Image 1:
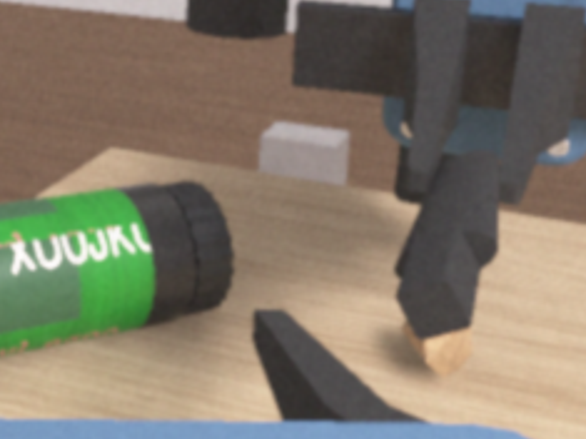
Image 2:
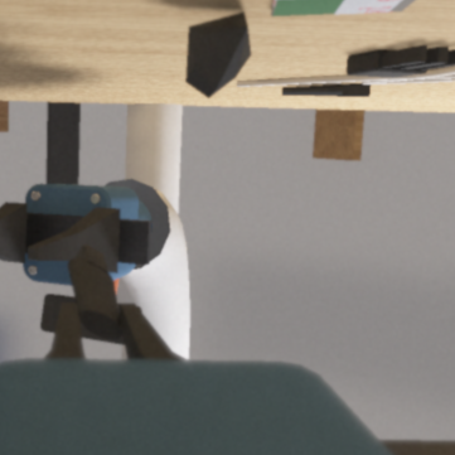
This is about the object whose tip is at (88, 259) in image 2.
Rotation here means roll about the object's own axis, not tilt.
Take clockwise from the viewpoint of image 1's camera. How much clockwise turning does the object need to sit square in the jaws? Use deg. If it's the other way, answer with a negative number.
+30
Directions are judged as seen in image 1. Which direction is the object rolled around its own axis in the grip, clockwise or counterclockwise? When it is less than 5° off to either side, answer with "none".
counterclockwise
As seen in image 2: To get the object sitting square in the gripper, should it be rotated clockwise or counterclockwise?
counterclockwise
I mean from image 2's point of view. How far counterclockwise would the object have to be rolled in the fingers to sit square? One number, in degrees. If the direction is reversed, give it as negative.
+30
